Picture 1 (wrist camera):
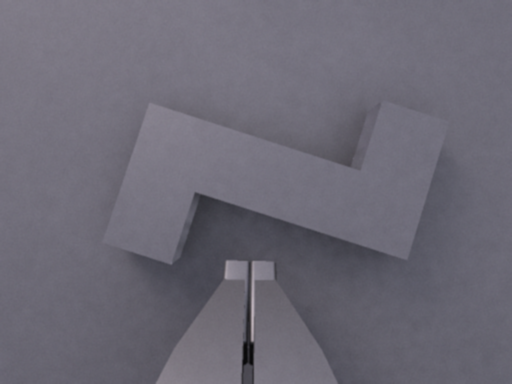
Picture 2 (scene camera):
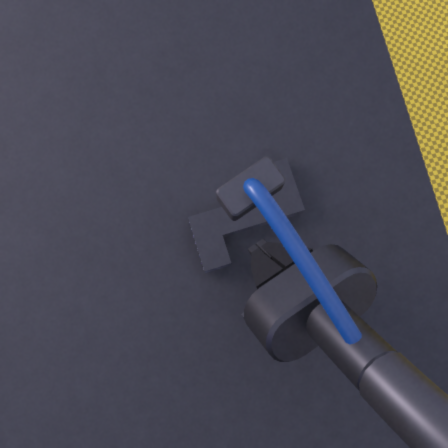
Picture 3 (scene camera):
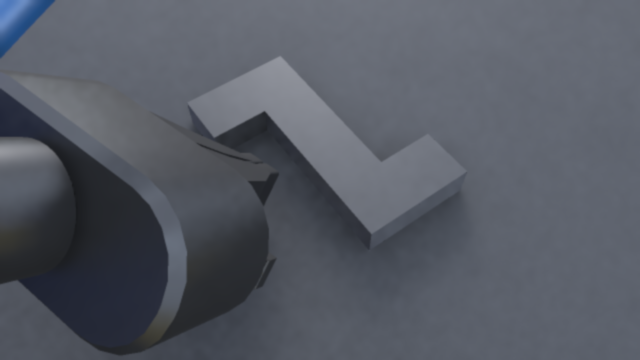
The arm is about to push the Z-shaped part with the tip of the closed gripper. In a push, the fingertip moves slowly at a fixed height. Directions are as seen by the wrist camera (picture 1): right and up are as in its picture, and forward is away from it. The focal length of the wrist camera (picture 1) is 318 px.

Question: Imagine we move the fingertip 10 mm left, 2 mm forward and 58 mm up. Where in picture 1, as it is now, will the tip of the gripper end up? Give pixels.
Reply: (224, 132)

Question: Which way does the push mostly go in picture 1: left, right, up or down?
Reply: up

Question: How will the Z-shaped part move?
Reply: It slides, and turns clockwise by about 25° (seen from above).
